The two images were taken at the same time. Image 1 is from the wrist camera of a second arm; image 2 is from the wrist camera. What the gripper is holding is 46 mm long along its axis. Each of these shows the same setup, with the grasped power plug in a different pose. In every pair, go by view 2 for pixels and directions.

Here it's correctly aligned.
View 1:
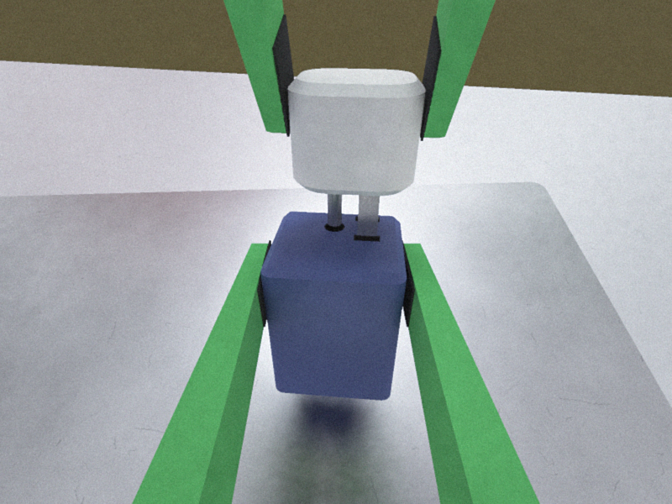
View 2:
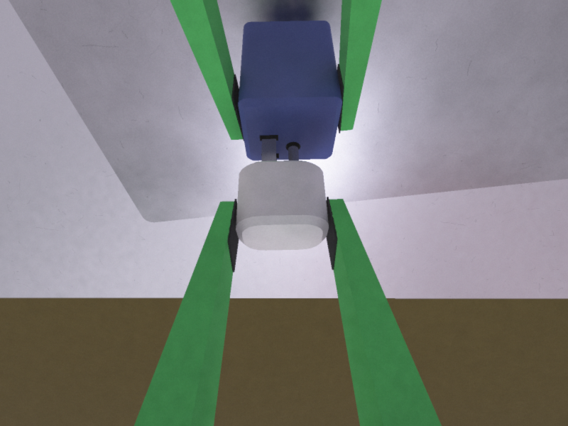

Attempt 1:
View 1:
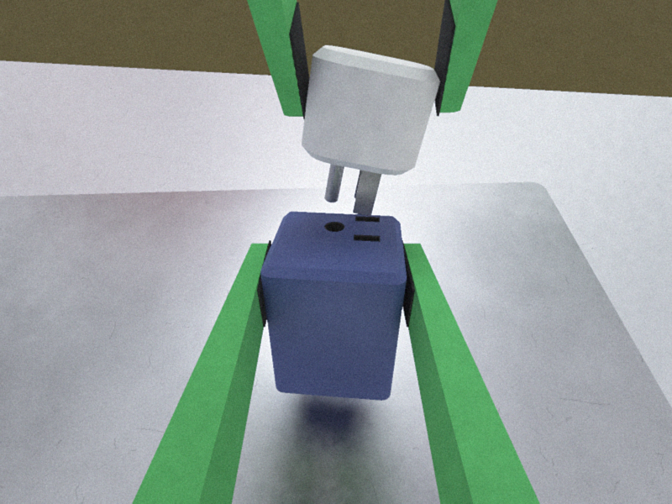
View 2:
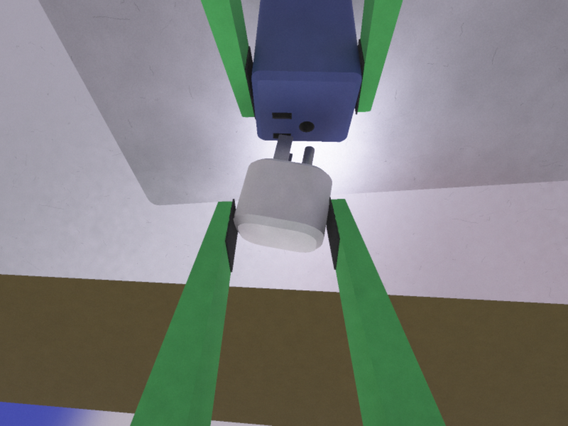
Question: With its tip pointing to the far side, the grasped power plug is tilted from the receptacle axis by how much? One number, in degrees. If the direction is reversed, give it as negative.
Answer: -3
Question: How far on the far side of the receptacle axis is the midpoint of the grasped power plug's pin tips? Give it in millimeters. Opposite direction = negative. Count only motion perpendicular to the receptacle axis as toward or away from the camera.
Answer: 7
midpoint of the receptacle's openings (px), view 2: (293, 126)

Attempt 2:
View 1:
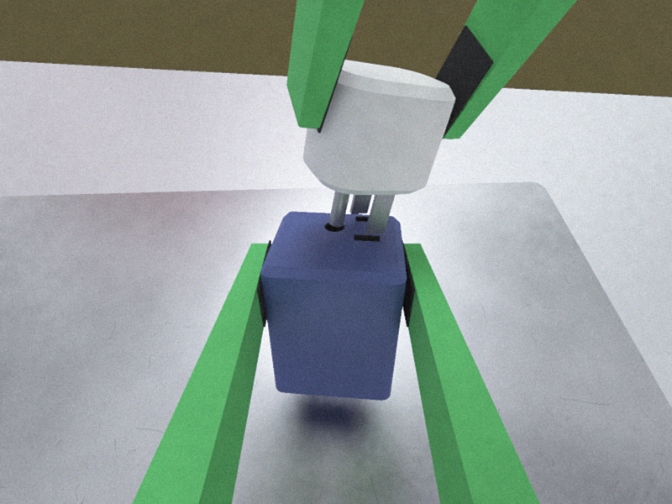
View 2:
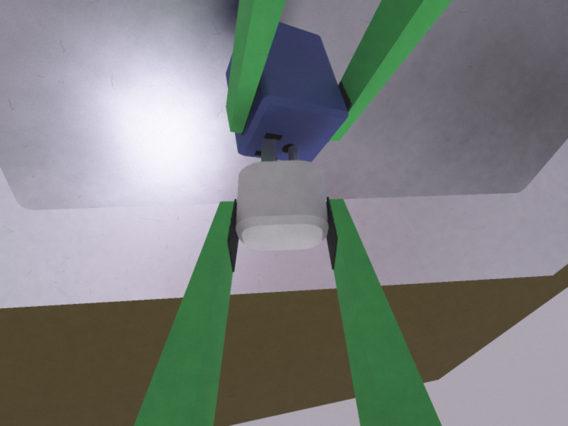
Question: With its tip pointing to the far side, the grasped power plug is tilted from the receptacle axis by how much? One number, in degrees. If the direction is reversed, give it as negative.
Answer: 5
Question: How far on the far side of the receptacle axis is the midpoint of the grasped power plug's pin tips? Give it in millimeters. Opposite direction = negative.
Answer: -2
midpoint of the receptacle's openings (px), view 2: (277, 146)
